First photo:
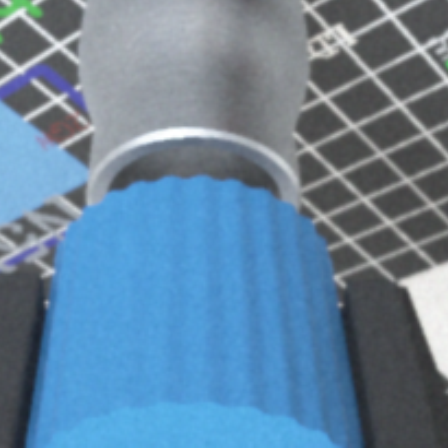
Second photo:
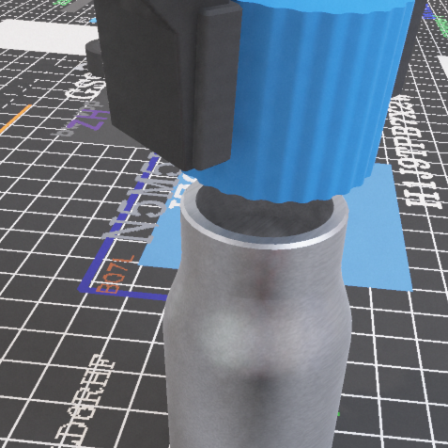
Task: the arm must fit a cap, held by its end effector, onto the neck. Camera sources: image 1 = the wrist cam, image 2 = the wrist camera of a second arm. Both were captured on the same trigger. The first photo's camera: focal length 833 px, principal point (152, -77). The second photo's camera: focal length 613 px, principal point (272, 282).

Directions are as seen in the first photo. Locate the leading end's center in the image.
(192, 273)
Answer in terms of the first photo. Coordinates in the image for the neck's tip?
(193, 205)
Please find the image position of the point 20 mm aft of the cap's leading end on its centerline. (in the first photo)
(193, 416)
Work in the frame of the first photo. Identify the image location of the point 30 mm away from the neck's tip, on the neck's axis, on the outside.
(193, 411)
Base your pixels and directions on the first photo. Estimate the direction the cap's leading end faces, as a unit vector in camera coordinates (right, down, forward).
[0.03, -0.50, 0.86]
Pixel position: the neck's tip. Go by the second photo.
(265, 200)
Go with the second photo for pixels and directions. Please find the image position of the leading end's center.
(269, 145)
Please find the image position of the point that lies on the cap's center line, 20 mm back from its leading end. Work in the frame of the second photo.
(283, 34)
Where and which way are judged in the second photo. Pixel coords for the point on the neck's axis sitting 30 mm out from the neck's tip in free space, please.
(274, 41)
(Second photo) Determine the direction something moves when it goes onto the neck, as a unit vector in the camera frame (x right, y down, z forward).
[-0.06, 0.81, 0.59]
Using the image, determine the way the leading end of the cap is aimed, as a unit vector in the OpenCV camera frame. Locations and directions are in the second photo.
[-0.12, 0.76, 0.64]
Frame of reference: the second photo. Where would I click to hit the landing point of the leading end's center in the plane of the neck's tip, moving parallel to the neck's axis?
(266, 200)
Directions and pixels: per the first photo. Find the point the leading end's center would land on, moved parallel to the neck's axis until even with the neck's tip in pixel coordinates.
(192, 204)
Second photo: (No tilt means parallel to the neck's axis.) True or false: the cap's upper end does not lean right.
false
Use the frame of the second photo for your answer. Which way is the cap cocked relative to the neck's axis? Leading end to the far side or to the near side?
Far side
